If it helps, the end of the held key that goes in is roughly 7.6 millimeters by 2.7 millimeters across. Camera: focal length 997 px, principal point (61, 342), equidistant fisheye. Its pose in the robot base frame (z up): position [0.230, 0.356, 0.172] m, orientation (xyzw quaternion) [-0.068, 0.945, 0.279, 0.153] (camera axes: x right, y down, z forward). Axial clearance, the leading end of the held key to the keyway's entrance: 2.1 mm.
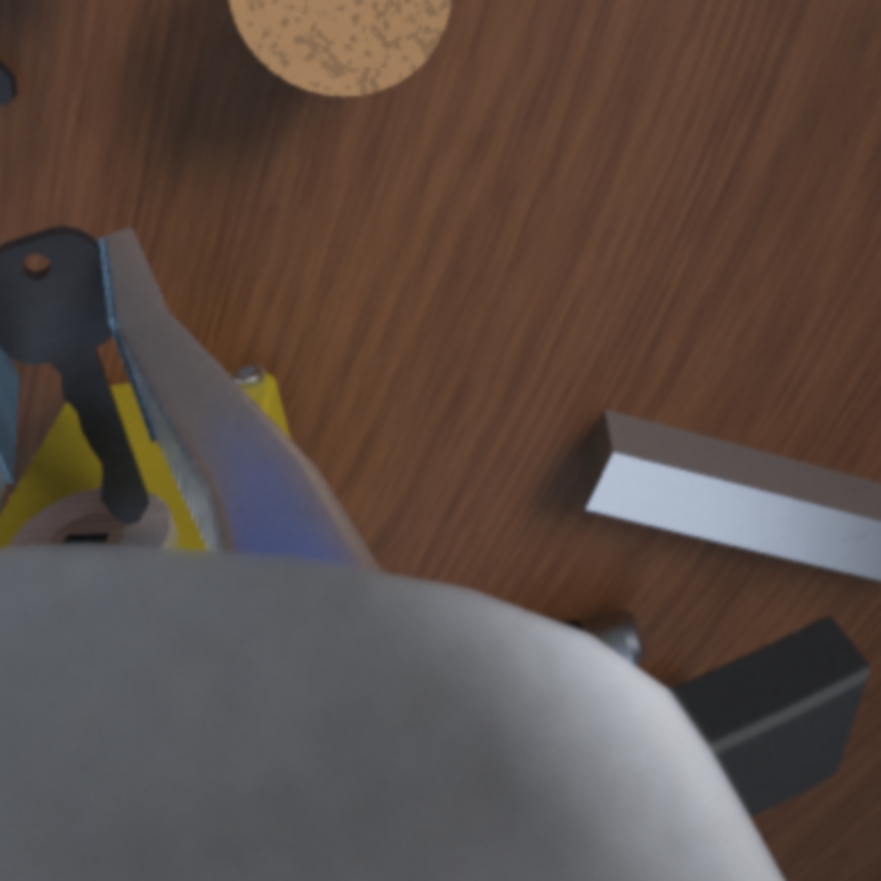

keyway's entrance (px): (85, 539)
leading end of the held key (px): (132, 518)
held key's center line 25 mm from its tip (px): (84, 391)
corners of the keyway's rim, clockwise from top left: (67, 534), (110, 532), (104, 544), (61, 546)
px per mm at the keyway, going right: 6.0
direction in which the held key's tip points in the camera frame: [0.32, 0.85, 0.41]
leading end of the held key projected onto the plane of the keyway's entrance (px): (135, 528)
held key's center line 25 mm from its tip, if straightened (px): (84, 391)
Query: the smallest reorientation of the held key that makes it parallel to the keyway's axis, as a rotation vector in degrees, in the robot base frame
[0, 0, 0]
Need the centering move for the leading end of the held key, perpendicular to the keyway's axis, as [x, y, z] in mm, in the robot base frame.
[7.7, 3.2, 2.2]
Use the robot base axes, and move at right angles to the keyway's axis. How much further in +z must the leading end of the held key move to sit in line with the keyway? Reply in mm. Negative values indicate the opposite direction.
2.2
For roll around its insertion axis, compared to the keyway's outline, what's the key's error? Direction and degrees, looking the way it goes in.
Counterclockwise 20.4°
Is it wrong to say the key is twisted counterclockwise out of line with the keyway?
No
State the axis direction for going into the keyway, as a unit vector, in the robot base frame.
[-0.38, 0.92, 0.00]
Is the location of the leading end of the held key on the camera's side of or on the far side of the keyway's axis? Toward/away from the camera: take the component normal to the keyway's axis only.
camera's side
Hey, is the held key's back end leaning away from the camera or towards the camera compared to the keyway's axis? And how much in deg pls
0.2° towards
